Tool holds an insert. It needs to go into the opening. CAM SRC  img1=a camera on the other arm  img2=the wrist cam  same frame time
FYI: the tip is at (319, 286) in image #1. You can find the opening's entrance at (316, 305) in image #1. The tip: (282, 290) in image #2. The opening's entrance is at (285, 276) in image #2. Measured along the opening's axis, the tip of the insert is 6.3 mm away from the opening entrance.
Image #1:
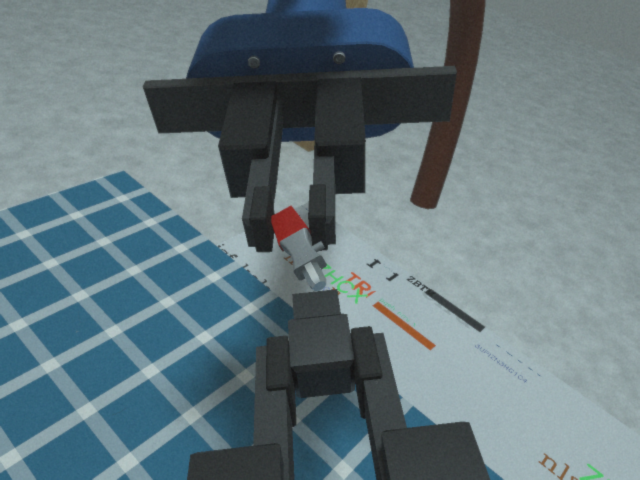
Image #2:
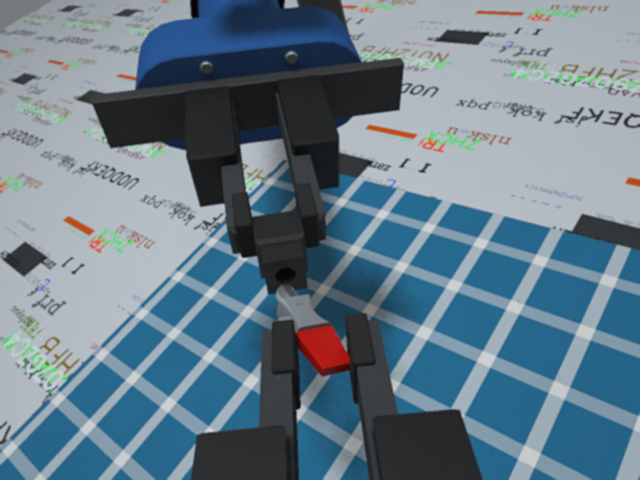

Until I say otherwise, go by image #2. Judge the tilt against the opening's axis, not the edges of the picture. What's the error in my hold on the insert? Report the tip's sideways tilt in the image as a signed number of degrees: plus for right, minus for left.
-17°

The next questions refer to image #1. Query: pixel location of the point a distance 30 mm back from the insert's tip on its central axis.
(284, 219)

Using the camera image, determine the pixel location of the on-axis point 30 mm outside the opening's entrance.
(308, 229)

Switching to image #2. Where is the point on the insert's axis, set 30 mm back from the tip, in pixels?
(331, 361)

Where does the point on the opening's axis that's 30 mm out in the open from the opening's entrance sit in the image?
(300, 352)

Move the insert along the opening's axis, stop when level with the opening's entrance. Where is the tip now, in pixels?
(280, 276)

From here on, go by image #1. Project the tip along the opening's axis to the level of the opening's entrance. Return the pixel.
(321, 303)
